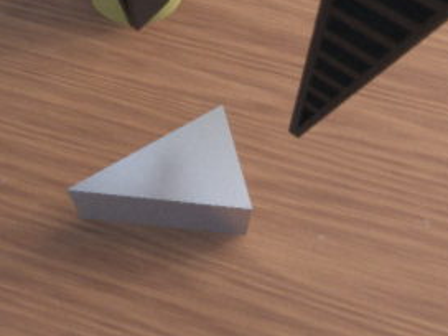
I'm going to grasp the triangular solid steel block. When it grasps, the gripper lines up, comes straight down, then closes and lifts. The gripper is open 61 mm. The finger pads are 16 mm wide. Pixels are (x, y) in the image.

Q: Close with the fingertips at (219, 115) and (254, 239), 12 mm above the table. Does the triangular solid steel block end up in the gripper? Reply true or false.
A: true
